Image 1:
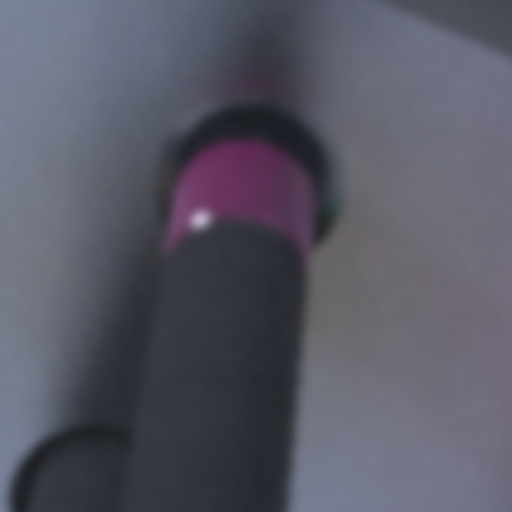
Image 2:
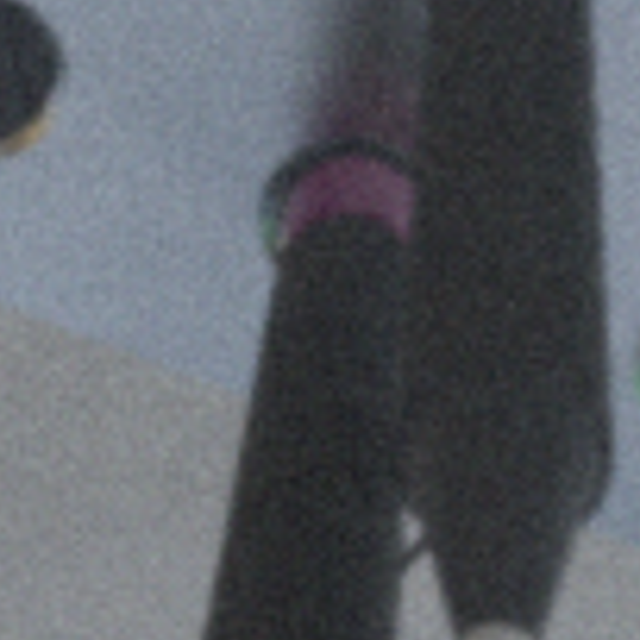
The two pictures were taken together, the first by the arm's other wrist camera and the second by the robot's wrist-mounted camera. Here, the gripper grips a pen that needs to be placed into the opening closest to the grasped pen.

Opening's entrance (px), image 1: [250, 184]
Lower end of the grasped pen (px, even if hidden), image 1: [246, 195]
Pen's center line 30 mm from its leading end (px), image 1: [212, 455]
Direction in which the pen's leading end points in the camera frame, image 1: [0.08, -0.51, 0.86]
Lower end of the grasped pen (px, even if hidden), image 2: [356, 218]
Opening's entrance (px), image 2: [353, 221]
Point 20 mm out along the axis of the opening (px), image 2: [333, 377]
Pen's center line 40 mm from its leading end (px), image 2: [318, 503]
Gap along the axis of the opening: 0.5 mm
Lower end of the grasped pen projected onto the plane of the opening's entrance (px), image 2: [356, 214]
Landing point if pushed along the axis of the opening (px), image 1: [246, 192]
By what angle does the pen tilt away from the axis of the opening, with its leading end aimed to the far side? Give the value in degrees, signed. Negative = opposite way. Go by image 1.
-5
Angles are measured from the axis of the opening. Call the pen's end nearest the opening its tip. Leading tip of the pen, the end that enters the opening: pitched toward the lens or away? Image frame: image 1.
Toward the lens
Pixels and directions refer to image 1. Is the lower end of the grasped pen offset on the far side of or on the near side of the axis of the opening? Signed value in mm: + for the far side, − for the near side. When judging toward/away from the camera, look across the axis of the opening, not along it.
0.6
